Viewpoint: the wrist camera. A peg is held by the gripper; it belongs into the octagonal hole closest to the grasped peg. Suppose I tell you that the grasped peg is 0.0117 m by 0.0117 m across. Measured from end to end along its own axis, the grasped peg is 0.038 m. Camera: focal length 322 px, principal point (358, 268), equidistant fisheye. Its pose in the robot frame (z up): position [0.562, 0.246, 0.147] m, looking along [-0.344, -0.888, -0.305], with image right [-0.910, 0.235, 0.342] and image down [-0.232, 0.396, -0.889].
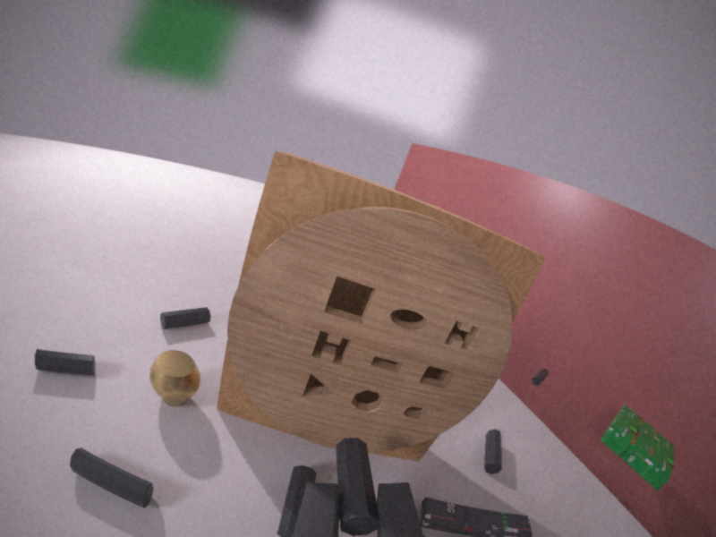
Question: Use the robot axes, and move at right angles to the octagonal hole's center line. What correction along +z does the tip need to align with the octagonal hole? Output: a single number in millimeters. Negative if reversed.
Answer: 4.9
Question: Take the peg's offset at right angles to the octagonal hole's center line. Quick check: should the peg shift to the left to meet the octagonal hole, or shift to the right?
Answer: It should shift to the right.
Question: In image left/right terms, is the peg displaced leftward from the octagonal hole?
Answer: Yes
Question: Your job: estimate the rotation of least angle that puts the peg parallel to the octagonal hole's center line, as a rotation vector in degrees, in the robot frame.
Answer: [-9, 2, -1]
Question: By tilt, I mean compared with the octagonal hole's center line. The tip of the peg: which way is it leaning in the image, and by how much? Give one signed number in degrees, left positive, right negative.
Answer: 4.6°
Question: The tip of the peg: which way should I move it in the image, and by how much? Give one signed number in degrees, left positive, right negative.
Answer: -4.6°
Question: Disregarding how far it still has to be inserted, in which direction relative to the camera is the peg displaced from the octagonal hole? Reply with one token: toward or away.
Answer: away
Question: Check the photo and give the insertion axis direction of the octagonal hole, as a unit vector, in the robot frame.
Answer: [-0.24, -0.97, 0.00]
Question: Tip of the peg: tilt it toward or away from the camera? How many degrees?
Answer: Toward, 8.4°
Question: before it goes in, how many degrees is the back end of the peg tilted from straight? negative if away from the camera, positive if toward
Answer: +8.4°
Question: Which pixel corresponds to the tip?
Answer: (351, 448)
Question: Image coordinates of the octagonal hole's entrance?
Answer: (367, 402)
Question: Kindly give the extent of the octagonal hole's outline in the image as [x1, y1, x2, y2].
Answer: [352, 391, 381, 412]
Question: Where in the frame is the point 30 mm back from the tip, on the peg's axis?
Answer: (357, 507)
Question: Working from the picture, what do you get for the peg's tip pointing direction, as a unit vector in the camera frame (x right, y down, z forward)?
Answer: [-0.08, -0.18, 0.98]
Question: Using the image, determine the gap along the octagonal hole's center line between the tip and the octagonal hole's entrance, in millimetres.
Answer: 24.5 mm
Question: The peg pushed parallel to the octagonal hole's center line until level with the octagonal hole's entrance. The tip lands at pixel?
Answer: (351, 406)
